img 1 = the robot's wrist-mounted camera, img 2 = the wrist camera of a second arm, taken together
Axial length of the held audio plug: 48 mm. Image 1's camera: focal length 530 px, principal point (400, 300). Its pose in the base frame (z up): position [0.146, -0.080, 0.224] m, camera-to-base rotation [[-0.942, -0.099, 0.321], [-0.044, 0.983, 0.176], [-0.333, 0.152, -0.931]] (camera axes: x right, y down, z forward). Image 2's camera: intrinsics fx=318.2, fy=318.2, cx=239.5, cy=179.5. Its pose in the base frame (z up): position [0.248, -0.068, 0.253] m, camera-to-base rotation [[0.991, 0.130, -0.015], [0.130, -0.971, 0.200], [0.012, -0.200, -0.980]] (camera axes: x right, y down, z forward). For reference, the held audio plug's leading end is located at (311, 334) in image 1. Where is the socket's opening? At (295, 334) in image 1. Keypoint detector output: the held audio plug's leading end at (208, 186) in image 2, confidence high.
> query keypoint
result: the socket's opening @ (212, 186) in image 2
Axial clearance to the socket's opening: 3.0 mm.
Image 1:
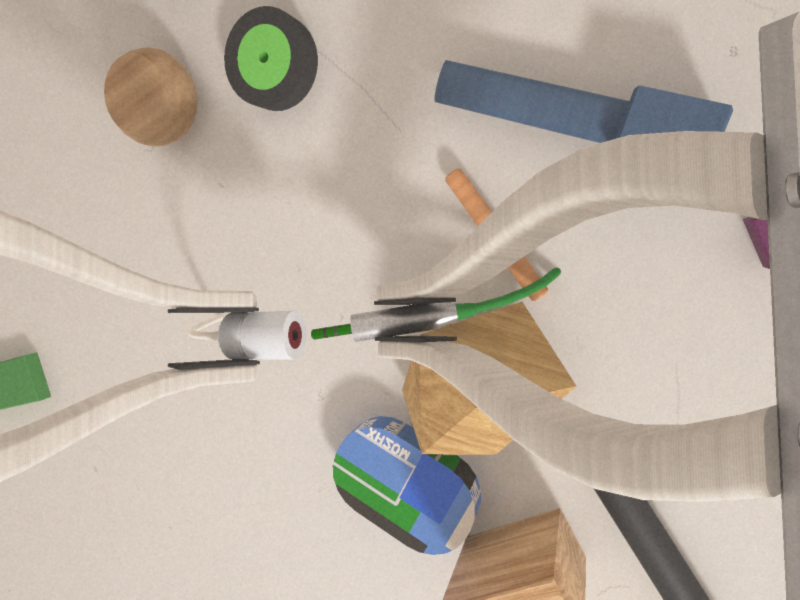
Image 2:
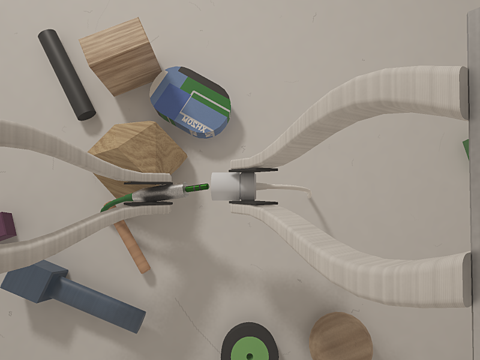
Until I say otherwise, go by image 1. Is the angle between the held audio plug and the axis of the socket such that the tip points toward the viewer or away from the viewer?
toward

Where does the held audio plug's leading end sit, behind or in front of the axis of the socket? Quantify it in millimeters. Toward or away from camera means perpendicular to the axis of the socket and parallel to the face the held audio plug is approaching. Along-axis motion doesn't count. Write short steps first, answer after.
Image 1: tip at (311, 334), socket at (295, 334)
Image 2: tip at (208, 186), socket at (212, 186)
Let g be the gap along the axis, d the offset away from image 1's camera, and s the offset downward in image 1
s ≈ 0.0 mm
In image 1 it looks 5.4 mm out along the axis: 0.88 g + 0.48 d = 5.4
In image 2 it looks 2.3 mm out along the axis: 0.99 g - 0.12 d = 2.3
Solving: g = 3.0 mm, d = 5.7 mm
Final answer: 5.7 mm behind

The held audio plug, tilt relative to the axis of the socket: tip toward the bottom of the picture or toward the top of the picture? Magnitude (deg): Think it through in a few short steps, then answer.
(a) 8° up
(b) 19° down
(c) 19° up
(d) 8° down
Tip at (311, 334)
30 mm back along its center line: (402, 320)
If it were straight, that would be at (399, 333)
The difference has a component of 13.2 px toward the top of the picture
At about 3.17 px/mm, that's 13.2 / 3.17 = 4.2 mm
Its back end leans asin(4.2 / 30) = 8° that way, so its tip points toward the bottom of the picture
Final answer: d
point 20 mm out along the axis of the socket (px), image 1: (353, 334)
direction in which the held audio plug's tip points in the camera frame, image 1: [-0.98, 0.16, 0.09]
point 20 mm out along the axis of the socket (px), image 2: (176, 186)
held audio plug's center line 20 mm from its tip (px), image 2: (176, 190)
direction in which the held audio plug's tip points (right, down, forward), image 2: [0.96, -0.14, -0.24]
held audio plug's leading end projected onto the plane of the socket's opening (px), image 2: (213, 186)
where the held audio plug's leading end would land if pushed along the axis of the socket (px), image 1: (303, 334)

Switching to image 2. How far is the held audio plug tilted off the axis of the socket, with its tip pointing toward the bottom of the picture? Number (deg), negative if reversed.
-8

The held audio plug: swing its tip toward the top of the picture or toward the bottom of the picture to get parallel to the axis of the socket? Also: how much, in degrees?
8° down
